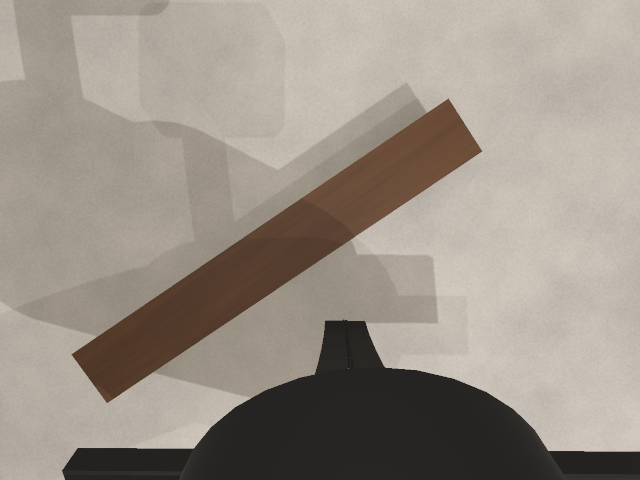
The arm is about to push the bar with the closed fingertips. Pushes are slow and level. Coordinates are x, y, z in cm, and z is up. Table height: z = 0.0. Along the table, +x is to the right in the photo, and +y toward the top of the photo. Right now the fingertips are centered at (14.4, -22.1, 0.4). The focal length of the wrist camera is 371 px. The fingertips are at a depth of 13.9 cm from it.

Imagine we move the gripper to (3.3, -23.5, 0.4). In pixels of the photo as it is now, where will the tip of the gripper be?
(50, 361)

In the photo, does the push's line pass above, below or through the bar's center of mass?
Below it

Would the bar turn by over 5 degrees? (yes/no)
yes
